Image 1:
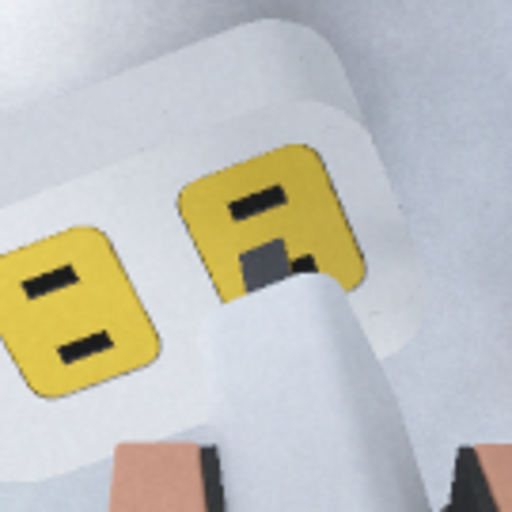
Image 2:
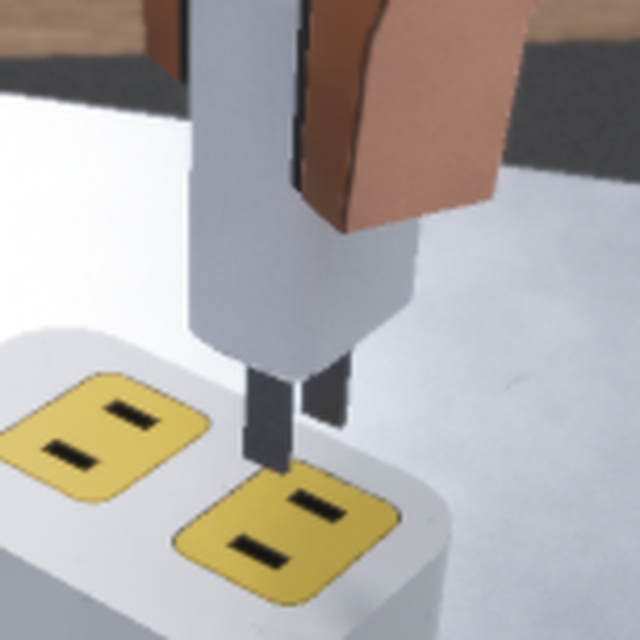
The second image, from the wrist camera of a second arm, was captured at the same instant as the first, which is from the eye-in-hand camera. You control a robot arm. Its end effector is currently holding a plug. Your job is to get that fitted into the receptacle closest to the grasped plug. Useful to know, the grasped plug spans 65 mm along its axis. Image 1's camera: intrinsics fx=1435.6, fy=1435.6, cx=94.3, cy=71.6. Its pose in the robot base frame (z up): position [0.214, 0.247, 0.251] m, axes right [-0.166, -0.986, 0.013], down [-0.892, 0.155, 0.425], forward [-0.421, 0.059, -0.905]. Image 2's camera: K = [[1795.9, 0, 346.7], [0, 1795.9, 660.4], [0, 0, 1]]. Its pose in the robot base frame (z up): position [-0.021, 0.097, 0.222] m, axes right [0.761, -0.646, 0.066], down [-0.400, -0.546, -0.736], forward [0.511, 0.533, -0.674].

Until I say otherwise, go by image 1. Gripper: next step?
Roll the plug 2 degrees clockwise, as seen from its rear end. Shift the plug 0.5 mm right and 0.9 mm to the far side. Then guide it straight in.
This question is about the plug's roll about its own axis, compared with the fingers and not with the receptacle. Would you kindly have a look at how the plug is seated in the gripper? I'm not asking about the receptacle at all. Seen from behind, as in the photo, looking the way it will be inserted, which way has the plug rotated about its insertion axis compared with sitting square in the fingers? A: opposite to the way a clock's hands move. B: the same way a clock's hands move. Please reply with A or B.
A
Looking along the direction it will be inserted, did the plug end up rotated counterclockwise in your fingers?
Yes
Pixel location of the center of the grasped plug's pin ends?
(280, 284)
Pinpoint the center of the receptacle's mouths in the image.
(273, 238)
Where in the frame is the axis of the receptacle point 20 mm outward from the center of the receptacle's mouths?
(292, 318)
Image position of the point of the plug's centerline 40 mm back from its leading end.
(325, 485)
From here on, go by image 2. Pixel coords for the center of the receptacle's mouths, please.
(288, 528)
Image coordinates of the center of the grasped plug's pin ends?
(295, 443)
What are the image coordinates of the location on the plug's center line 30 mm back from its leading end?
(307, 231)
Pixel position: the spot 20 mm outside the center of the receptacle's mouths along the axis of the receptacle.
(295, 402)
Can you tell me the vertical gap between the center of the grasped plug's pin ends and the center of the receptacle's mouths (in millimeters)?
13.0 mm
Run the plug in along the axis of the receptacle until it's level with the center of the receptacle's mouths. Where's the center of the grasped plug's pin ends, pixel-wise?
(290, 523)
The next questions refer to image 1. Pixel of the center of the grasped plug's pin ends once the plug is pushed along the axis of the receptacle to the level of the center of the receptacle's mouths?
(268, 233)
